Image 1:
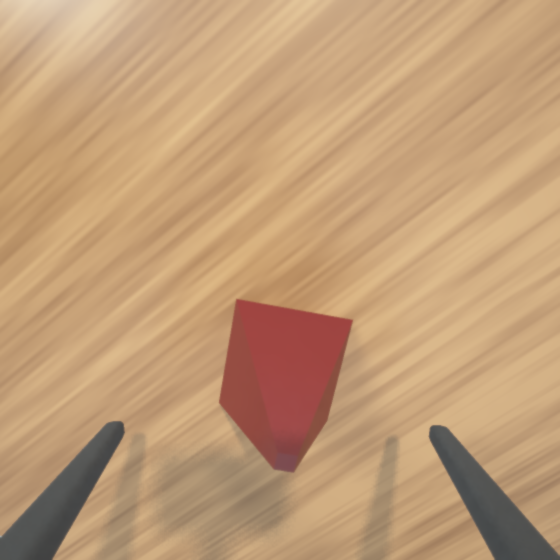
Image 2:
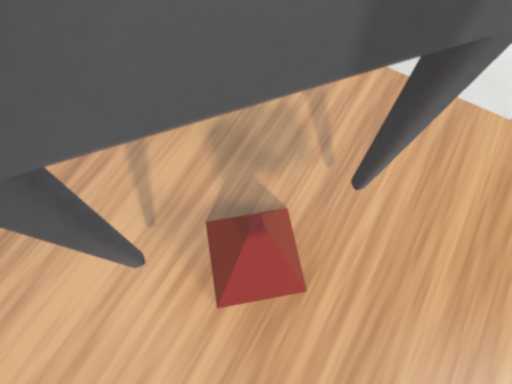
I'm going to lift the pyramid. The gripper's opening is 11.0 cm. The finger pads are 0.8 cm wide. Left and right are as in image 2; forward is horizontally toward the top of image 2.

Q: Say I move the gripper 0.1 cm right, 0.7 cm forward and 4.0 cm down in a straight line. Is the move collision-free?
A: No
